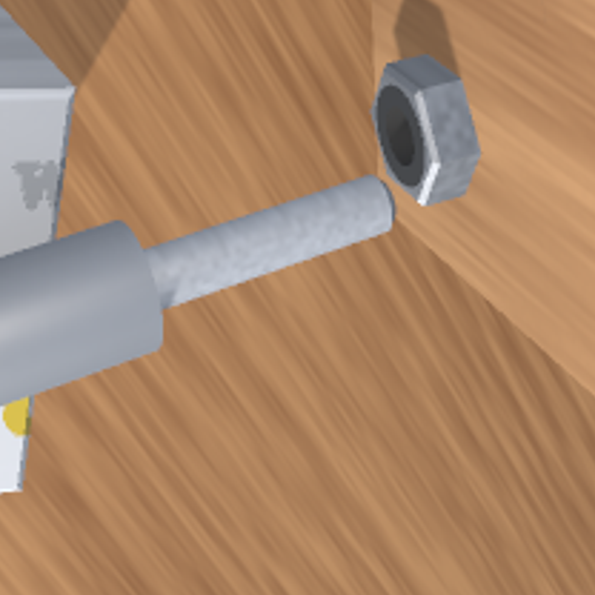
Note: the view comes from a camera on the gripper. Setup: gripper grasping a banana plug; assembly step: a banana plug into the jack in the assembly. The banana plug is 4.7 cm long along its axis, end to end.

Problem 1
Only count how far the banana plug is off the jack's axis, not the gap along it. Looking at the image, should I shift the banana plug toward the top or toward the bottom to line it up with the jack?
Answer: Shift it toward the top of the image.
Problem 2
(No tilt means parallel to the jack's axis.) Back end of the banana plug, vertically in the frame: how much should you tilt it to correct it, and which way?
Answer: 3°, up
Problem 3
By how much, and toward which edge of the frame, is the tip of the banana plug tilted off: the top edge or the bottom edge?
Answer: 3° toward the top edge
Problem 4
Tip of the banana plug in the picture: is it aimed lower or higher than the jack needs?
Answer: higher
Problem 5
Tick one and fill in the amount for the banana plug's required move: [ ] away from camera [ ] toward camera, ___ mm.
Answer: Away from camera, 9.0 mm
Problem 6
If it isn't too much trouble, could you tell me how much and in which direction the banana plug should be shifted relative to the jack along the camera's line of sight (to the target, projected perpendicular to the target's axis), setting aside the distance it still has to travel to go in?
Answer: 9.0 mm away from the camera
